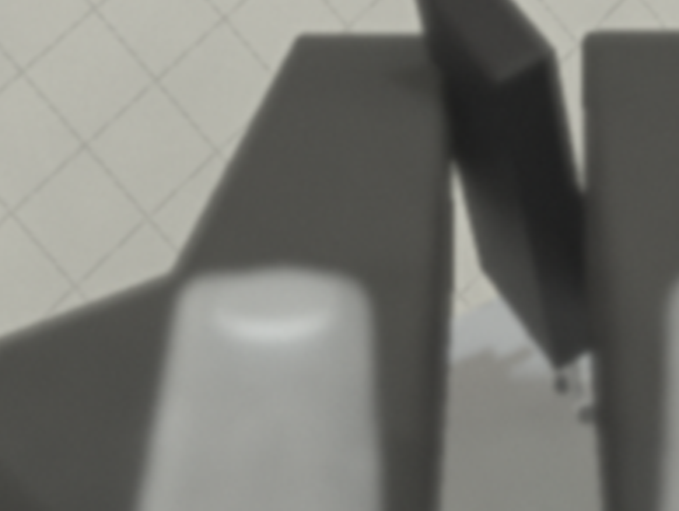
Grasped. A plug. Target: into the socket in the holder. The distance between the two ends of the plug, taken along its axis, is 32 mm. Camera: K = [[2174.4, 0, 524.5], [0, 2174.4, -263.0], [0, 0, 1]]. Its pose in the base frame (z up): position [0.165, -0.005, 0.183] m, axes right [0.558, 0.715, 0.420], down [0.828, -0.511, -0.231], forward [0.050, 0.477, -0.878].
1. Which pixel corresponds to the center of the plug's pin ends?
[556, 363]
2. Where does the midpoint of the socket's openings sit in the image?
[587, 412]
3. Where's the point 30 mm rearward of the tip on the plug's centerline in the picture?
[484, 30]
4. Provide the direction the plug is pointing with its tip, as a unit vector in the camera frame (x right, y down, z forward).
[0.13, 0.75, 0.65]
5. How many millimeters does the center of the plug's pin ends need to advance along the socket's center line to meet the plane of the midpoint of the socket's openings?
1.3 mm
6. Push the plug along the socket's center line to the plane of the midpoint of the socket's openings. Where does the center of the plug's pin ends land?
[556, 377]
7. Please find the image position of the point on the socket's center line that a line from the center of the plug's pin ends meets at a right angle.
[588, 398]
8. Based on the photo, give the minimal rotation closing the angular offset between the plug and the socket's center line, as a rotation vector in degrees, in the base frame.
[-6, 1, -6]
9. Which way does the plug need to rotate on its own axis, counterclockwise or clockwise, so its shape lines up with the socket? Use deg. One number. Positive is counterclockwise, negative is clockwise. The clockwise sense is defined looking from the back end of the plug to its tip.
2
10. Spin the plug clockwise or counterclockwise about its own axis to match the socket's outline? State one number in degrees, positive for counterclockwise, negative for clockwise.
2
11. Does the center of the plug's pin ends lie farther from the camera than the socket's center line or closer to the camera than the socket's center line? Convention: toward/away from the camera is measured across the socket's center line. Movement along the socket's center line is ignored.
farther
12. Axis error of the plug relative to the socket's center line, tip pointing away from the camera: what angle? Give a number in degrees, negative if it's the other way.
5
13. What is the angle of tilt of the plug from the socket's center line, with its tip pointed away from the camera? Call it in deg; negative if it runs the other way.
5
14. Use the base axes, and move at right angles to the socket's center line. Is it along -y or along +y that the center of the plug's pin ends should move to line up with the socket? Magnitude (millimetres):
-y, 0.4 mm
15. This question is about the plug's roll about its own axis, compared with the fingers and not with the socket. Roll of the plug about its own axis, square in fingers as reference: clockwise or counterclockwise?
counterclockwise
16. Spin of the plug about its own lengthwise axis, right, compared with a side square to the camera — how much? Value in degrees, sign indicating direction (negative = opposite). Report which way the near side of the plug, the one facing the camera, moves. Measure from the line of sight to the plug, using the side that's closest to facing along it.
21
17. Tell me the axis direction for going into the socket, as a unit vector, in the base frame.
[0.70, -0.13, -0.70]
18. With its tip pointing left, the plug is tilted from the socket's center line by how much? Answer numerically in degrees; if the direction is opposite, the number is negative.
-7
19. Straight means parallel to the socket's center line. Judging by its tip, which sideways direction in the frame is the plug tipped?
Right
